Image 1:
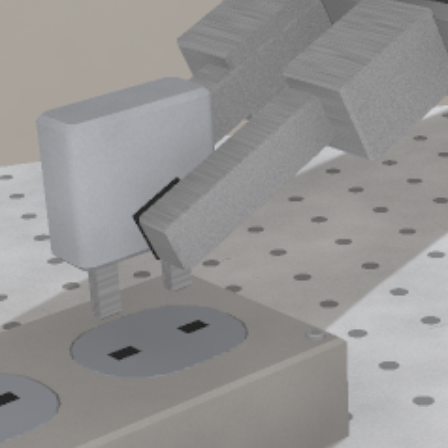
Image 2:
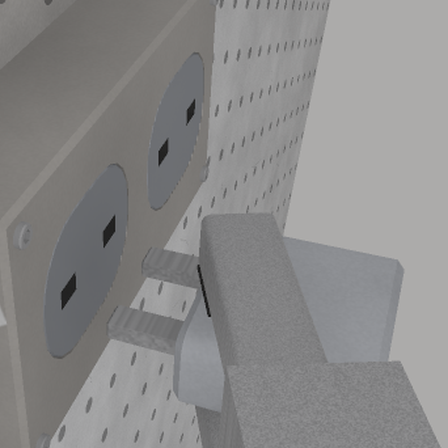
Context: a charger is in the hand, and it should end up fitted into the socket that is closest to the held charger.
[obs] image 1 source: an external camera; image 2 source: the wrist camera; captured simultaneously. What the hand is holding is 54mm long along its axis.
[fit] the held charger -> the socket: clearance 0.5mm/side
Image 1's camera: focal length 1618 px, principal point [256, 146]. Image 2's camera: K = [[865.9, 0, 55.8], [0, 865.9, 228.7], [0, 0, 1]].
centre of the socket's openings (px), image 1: [159, 339]
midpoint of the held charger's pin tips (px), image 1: [143, 300]
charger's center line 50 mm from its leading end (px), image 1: [125, 114]
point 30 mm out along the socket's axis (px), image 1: [152, 229]
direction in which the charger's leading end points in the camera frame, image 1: [0.07, 0.94, 0.33]
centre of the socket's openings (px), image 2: [89, 259]
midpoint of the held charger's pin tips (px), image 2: [129, 289]
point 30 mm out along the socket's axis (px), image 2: [224, 294]
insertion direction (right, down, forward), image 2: [-0.90, -0.22, 0.37]
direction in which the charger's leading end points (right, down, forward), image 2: [-0.92, -0.20, 0.35]
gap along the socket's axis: 9.1 mm
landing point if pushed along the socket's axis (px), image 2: [90, 279]
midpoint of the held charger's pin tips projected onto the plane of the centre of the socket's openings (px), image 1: [145, 333]
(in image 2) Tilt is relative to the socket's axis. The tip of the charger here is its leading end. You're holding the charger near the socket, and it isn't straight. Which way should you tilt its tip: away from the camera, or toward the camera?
away
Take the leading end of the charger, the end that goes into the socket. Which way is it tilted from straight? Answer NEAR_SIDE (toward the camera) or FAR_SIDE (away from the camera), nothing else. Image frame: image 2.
NEAR_SIDE
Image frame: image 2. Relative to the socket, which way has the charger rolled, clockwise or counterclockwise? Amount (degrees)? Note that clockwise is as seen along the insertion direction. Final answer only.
clockwise, 2.2 degrees
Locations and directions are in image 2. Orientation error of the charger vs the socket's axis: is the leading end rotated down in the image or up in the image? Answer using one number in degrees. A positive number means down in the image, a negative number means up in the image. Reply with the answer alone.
+1.2
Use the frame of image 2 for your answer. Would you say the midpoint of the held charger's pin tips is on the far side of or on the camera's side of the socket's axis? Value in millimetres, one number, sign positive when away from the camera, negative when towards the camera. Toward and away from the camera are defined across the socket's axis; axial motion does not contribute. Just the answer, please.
+3.9
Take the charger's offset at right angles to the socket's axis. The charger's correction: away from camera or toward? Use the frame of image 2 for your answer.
Toward the camera.
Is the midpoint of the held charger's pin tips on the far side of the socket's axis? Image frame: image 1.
yes
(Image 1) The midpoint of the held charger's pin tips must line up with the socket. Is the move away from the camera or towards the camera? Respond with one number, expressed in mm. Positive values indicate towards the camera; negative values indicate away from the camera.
+4.5
